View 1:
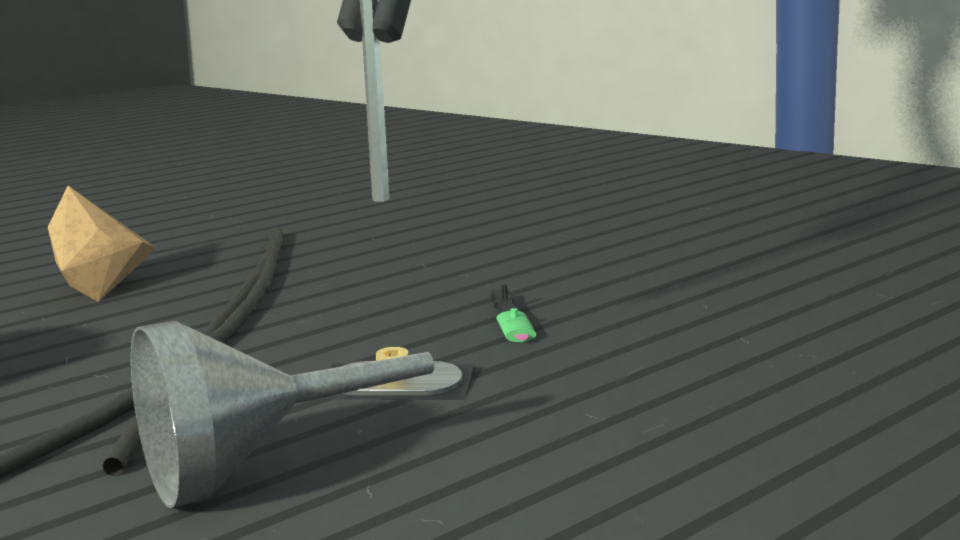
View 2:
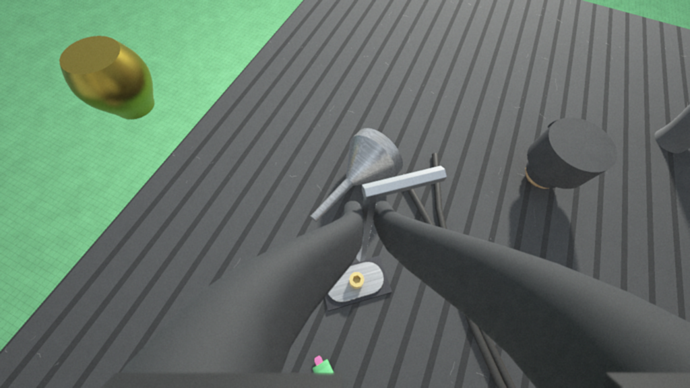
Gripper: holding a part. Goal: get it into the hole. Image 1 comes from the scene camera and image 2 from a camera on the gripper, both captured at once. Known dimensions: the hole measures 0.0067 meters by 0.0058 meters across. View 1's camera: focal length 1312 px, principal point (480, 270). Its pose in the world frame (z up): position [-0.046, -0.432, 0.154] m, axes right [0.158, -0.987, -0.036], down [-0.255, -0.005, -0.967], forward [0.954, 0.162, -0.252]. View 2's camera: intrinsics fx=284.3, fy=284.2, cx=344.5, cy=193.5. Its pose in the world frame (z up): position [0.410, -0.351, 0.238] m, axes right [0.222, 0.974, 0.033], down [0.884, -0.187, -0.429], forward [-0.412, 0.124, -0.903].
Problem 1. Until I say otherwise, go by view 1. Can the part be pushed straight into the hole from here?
Yes. It's lined up and straight, so push it straight in.
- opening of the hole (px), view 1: (392, 353)
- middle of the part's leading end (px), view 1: (381, 200)
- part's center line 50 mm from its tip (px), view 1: (371, 51)
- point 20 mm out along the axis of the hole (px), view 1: (388, 299)
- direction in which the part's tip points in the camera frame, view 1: [0.03, 0.94, 0.33]
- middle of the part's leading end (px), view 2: (361, 257)
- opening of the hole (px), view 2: (356, 279)
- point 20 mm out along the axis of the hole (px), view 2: (358, 272)
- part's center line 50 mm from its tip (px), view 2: (366, 223)
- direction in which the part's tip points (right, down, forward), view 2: [0.00, 0.50, 0.87]
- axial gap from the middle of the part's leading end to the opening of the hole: 55.7 mm
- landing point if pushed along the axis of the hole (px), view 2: (356, 279)
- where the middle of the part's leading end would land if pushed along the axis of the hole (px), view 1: (392, 353)
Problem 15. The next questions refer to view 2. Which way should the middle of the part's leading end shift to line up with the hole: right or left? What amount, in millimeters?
0.0 mm
